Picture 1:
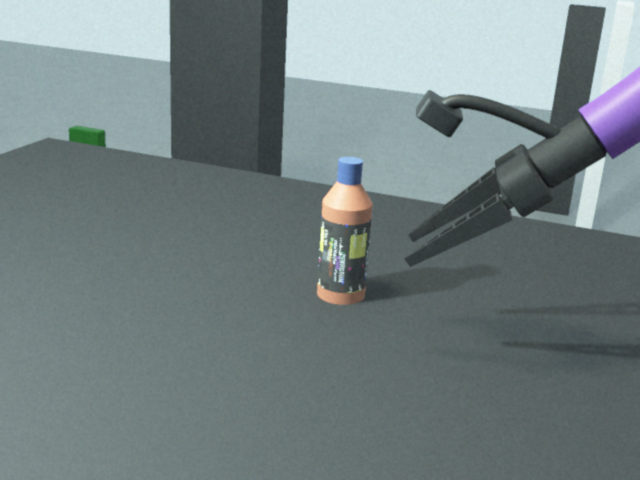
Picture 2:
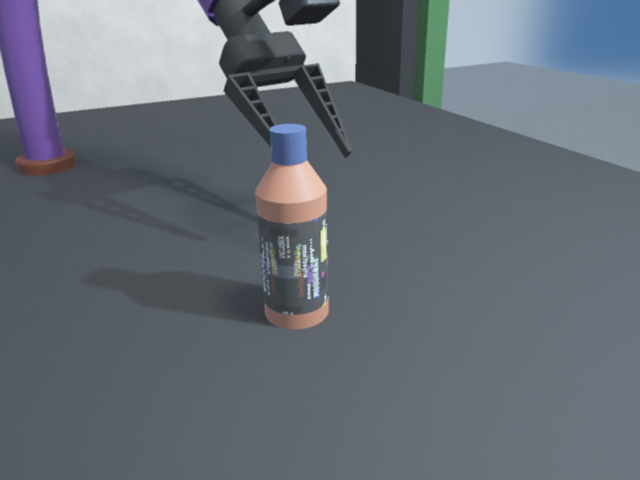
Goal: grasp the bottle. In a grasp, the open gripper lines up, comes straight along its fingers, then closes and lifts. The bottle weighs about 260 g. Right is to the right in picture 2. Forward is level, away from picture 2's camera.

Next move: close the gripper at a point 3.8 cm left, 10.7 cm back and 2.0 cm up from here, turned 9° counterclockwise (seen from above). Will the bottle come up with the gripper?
No.
